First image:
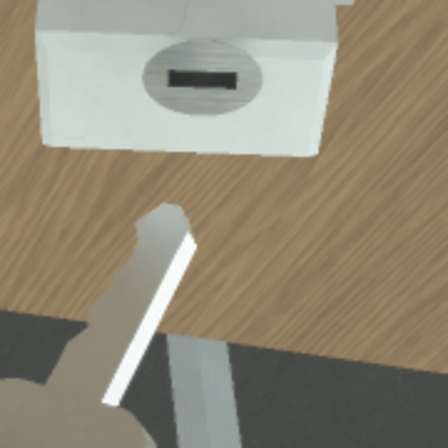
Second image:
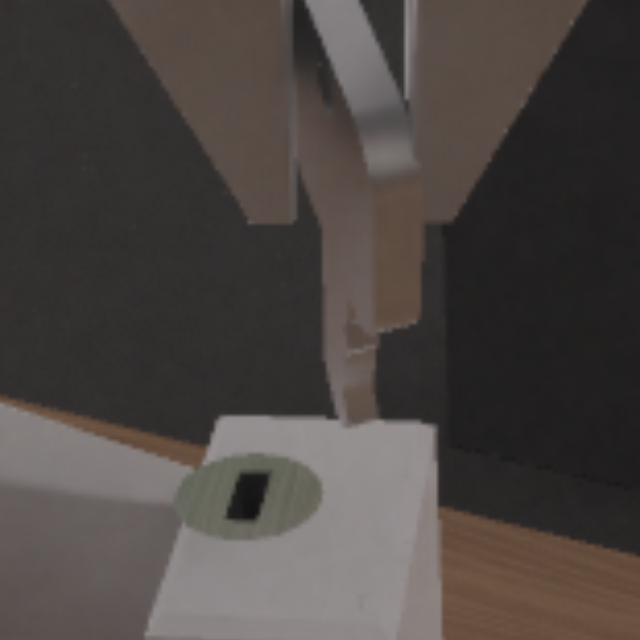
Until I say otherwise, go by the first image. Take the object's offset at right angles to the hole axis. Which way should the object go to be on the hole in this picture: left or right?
right
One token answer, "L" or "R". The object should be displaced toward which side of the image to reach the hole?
R
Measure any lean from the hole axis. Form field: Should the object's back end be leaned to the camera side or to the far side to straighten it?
The back end should be leaned 4.9° to the camera side.
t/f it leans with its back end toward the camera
false
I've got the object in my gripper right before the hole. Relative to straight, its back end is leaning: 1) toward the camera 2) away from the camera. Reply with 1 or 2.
2
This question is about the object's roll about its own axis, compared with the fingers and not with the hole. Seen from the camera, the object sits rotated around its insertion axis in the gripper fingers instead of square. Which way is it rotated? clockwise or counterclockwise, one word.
counterclockwise
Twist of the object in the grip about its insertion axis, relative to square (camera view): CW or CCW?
CCW
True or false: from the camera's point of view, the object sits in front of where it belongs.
False
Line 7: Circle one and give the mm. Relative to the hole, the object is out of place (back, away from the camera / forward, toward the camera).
Back, away from the camera, 10.1 mm
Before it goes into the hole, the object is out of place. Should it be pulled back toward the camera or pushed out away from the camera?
Pulled back
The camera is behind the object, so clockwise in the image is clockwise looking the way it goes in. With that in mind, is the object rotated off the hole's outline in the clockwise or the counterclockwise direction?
It's rotated off in the counterclockwise direction.
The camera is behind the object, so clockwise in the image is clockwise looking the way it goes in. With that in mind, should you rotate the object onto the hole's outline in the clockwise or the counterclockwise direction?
Rotate it in the clockwise direction.
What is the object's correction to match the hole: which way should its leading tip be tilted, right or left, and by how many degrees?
Left, 23.5 degrees
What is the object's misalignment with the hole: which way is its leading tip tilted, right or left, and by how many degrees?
Right, 23.5 degrees
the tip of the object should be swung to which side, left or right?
left
